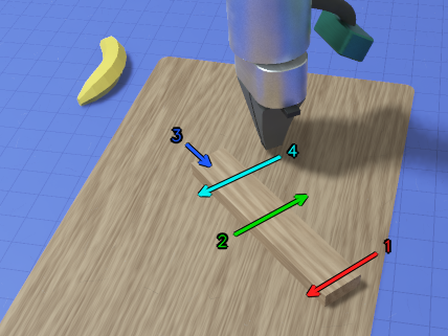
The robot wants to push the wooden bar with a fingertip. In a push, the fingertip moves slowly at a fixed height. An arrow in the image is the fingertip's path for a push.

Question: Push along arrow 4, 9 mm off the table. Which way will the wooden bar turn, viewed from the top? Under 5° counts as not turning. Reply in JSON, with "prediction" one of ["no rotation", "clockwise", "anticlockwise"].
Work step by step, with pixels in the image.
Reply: The push goes from [279, 157] to [200, 194].
In the image, it goes mostly left.
The center of mass is at [269, 220].
The push's line passes above the center of mass.
Pushing left, above the center of mass, turns it counterclockwise.
Answer: {"prediction": "anticlockwise"}
